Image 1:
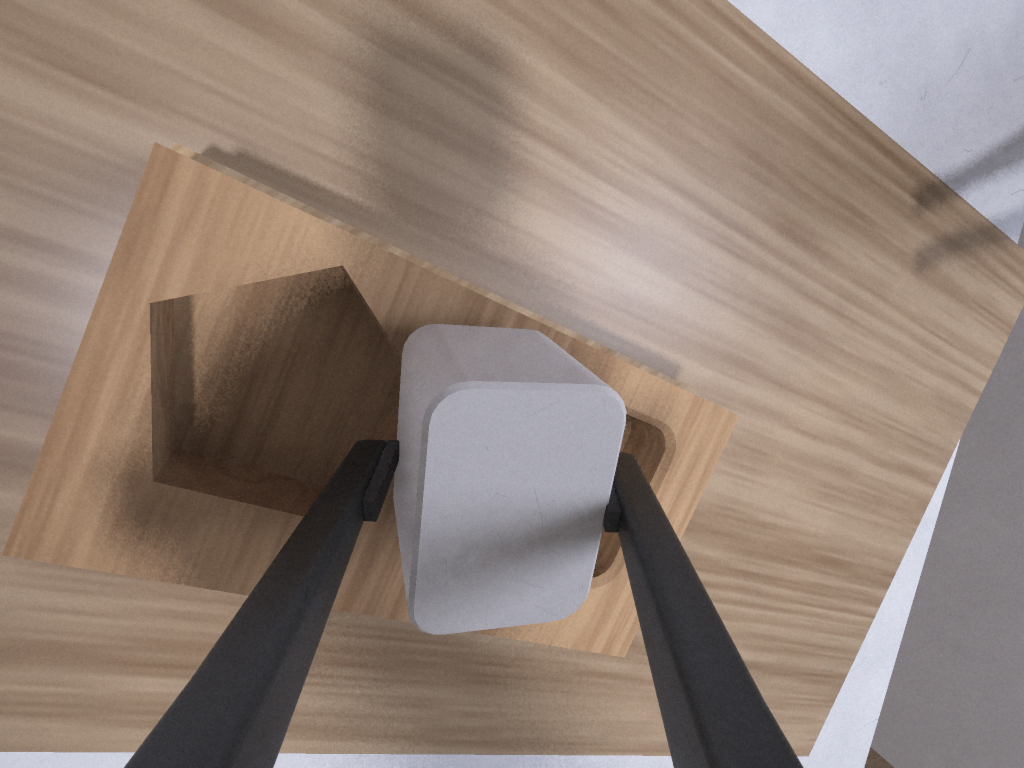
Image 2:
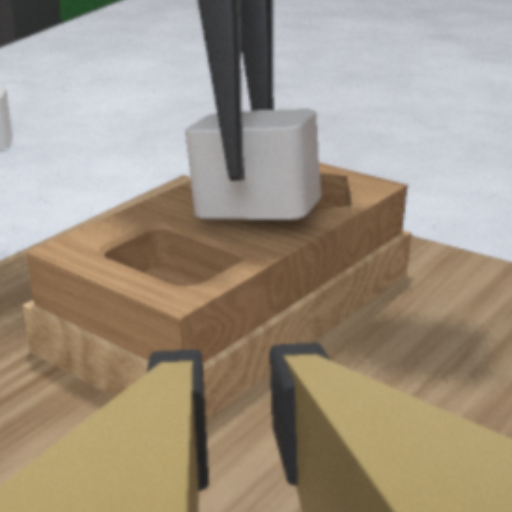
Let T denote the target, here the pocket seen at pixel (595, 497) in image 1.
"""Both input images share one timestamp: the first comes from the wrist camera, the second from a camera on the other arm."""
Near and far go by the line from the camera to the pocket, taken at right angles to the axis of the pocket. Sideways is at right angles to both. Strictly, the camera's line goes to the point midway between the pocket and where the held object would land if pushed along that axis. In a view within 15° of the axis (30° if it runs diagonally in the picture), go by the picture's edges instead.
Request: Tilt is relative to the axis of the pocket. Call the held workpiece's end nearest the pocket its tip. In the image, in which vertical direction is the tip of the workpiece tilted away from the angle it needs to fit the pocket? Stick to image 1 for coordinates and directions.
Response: Up
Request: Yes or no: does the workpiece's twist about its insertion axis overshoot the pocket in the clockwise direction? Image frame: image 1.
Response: No
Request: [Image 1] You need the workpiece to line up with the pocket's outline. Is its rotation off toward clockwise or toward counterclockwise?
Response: It's off toward counterclockwise.
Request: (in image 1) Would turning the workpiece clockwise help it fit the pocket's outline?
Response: Yes.
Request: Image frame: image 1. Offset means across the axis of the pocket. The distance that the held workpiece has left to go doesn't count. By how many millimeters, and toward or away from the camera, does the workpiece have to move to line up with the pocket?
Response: 43 mm away from the camera.
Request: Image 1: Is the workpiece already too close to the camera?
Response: Yes
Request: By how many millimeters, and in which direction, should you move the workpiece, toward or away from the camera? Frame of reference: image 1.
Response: 43 mm away from the camera
